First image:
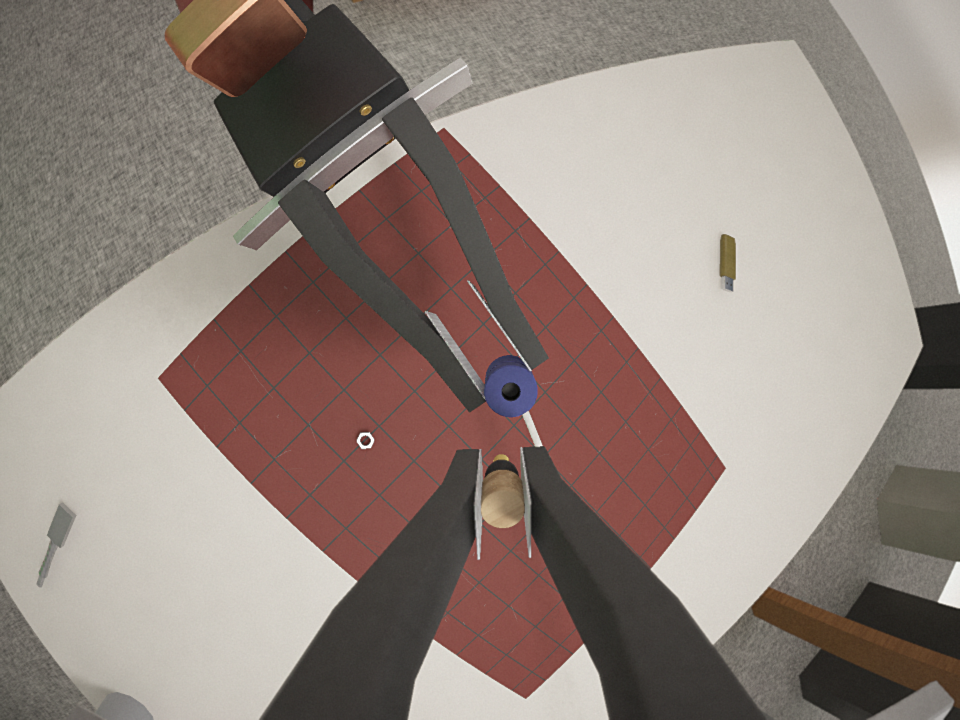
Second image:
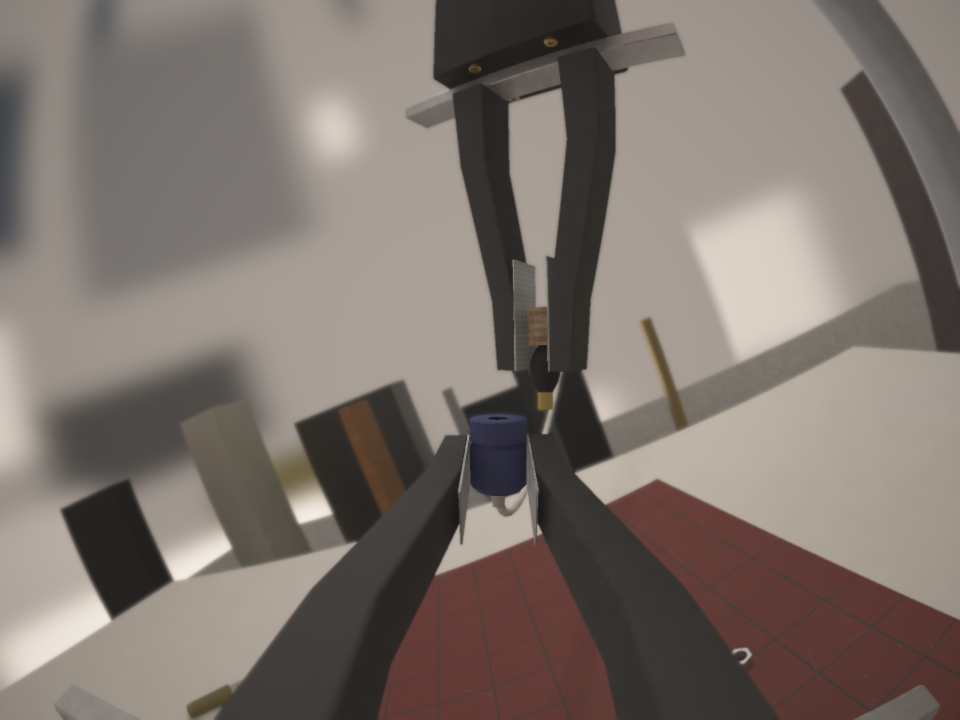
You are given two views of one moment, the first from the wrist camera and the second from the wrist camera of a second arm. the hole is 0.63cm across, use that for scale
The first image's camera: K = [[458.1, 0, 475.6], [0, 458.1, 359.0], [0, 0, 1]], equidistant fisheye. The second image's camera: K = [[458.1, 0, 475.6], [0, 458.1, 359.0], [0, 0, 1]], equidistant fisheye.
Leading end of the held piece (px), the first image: (501, 461)
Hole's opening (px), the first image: (511, 391)
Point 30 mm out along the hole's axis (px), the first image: (514, 417)
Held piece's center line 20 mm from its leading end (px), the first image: (502, 484)
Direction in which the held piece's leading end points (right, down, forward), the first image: [0.04, -0.17, 0.98]
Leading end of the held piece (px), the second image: (545, 409)
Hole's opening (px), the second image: (498, 418)
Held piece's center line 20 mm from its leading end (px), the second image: (545, 354)
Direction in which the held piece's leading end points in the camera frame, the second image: [0.01, 1.00, 0.03]
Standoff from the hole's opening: 0 mm
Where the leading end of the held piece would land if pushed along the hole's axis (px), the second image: (545, 409)
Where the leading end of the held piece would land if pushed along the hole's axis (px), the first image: (501, 460)

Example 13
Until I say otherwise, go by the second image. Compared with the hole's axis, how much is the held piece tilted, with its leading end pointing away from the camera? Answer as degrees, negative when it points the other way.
0

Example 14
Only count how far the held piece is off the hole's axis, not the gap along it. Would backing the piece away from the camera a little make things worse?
Yes

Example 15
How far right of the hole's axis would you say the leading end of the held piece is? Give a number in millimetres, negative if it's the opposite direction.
+16

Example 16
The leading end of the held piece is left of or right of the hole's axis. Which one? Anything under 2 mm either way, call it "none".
Right
